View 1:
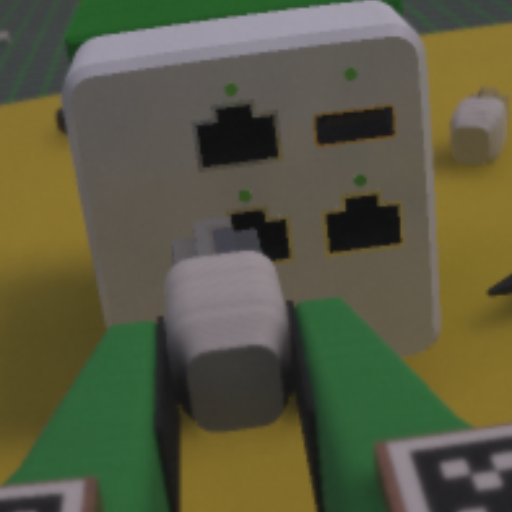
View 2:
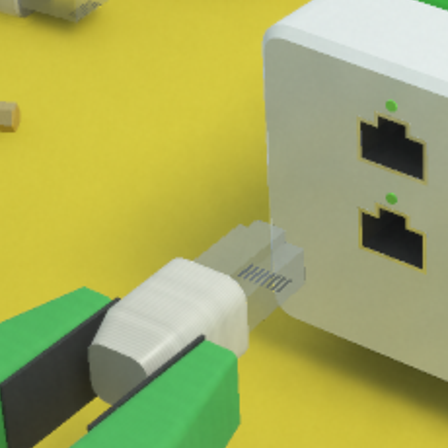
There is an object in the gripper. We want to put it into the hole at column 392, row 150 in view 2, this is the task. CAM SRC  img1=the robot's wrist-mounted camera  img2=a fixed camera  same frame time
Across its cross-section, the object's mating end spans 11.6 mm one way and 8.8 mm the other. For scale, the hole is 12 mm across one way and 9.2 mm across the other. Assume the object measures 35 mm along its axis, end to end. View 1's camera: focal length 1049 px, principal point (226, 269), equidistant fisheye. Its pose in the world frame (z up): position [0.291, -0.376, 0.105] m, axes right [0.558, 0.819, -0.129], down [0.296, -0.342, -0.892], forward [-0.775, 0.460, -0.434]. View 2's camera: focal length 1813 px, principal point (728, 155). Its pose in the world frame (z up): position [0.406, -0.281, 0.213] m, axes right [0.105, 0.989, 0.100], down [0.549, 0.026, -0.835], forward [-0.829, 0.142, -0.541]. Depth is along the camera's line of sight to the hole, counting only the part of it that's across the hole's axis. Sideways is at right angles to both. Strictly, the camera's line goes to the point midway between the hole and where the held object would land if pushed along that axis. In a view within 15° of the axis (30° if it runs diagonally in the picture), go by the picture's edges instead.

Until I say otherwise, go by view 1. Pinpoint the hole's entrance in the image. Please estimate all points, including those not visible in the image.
(237, 141)
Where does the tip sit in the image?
(216, 255)
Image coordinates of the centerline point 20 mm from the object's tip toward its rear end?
(226, 324)
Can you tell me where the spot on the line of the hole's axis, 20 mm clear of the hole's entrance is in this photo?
(245, 188)
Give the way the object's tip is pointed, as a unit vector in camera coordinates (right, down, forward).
[-0.07, -0.43, 0.90]
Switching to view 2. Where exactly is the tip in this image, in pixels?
(273, 253)
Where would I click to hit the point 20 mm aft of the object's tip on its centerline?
(188, 323)
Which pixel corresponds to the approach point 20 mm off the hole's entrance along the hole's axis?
(315, 211)
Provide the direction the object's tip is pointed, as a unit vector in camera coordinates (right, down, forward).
[0.41, -0.46, 0.79]
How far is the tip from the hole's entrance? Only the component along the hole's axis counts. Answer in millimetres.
24 mm
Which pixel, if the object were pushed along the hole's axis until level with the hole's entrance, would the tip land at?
(365, 180)
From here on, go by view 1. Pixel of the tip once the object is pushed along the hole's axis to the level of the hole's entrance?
(211, 191)
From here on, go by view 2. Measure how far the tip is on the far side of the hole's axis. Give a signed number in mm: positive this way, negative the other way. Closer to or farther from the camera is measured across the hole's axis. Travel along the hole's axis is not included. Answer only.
9
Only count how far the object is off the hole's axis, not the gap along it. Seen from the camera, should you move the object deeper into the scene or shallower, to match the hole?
Shallower
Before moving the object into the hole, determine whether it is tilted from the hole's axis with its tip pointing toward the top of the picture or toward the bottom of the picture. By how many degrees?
1° up
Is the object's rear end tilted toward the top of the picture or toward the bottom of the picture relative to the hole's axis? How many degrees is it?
1° down
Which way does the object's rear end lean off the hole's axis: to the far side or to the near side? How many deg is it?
1° to the near side
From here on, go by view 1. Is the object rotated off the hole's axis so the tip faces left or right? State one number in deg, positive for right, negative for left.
-1
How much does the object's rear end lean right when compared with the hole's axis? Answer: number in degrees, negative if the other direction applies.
1
